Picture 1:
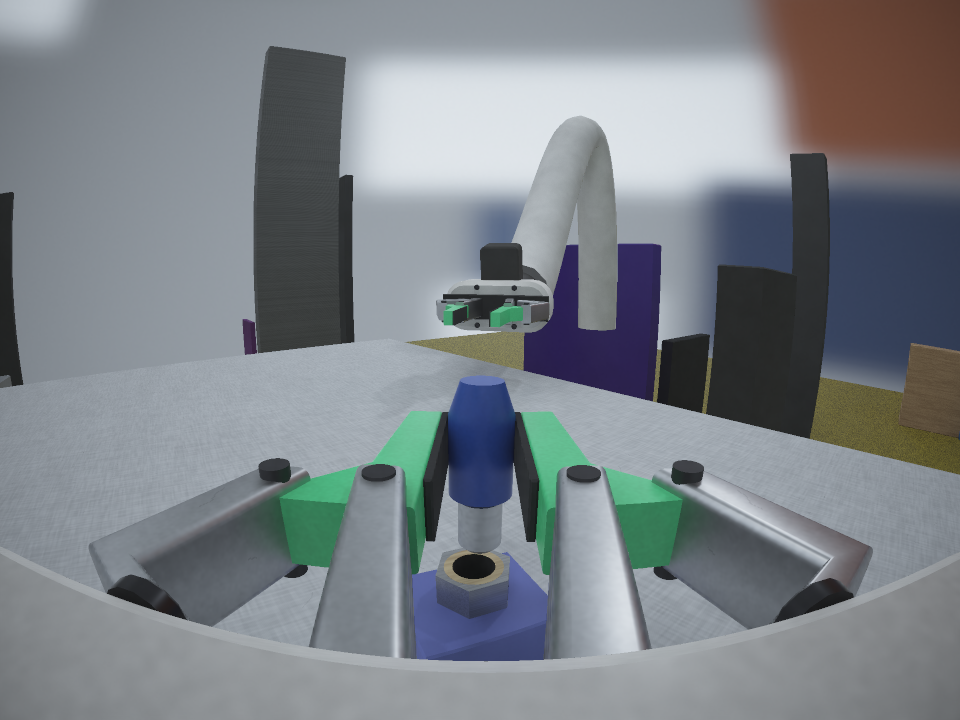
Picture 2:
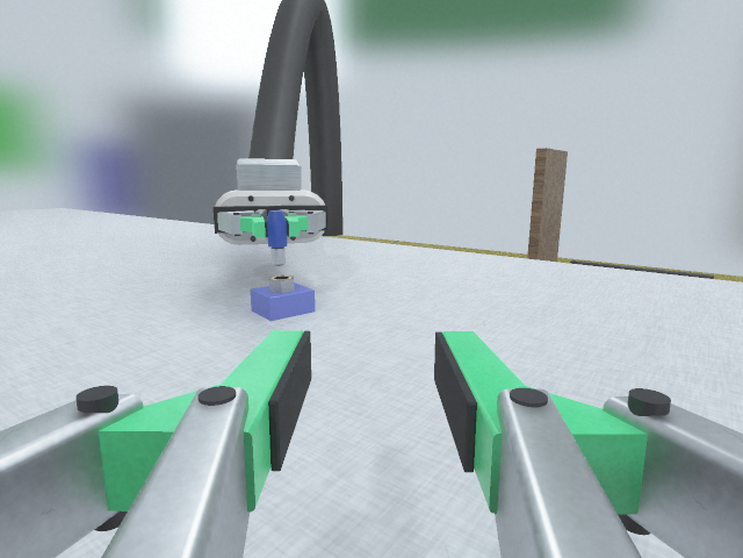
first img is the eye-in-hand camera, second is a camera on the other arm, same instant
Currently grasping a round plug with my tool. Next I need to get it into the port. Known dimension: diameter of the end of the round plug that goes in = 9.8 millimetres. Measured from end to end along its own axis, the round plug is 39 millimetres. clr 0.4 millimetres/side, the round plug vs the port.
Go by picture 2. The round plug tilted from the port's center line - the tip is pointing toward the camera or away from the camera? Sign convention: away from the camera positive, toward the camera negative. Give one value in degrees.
1
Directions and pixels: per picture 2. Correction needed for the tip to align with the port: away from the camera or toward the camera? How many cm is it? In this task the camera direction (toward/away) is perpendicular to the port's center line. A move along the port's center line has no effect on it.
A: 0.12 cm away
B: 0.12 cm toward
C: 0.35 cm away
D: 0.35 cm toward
D
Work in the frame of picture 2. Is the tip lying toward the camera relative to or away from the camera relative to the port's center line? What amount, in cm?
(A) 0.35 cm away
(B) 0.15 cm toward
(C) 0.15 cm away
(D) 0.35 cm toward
A
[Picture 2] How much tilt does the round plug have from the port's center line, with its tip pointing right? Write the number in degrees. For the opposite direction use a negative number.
1
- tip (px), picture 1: (479, 545)
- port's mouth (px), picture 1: (473, 566)
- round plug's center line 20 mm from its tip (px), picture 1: (480, 466)
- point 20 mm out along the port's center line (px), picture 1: (473, 495)
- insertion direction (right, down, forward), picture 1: [0.00, 0.98, 0.19]
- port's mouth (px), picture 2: (281, 277)
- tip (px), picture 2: (278, 265)
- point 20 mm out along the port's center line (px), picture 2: (280, 250)
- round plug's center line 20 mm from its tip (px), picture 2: (277, 237)
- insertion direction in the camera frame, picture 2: [0.00, 0.97, 0.22]
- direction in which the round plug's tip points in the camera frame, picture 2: [0.00, 0.97, 0.24]
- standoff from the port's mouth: 0.88 cm
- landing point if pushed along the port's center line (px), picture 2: (279, 276)
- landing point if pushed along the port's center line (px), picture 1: (479, 575)
